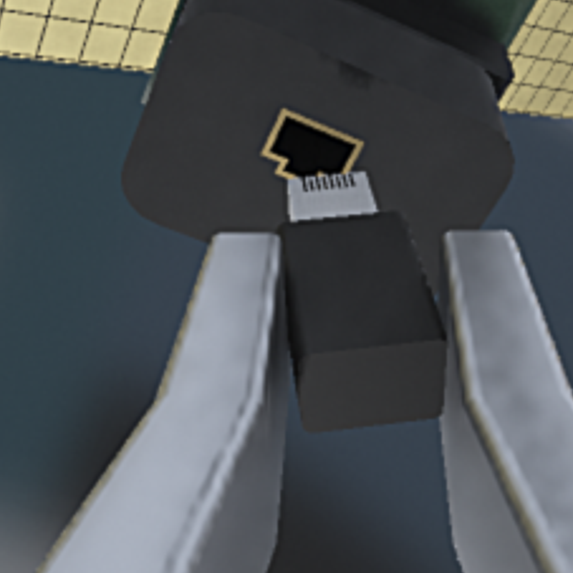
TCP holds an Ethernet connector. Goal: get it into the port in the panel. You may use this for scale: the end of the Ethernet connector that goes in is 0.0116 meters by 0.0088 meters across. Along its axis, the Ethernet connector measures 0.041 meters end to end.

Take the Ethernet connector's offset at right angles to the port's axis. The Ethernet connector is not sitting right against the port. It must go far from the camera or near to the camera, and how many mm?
Near to the camera, by 3 mm.
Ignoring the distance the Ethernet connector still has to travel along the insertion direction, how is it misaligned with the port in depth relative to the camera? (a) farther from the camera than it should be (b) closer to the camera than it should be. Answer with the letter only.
a
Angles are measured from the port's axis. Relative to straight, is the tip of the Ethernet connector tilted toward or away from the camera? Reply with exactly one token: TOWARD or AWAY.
TOWARD
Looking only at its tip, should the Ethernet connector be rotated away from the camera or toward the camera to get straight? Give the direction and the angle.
Away from the camera, 2°
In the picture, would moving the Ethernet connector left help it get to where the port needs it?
Yes
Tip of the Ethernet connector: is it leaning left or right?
Left.
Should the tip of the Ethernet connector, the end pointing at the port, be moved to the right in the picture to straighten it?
Yes
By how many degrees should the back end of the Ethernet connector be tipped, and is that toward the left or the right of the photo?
9°, toward the left.
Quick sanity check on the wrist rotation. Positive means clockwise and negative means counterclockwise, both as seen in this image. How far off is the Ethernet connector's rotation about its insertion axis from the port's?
-26°
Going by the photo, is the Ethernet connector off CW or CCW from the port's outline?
It's off 26° CCW.
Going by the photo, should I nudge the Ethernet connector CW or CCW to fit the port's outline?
Nudge it 26° CW.
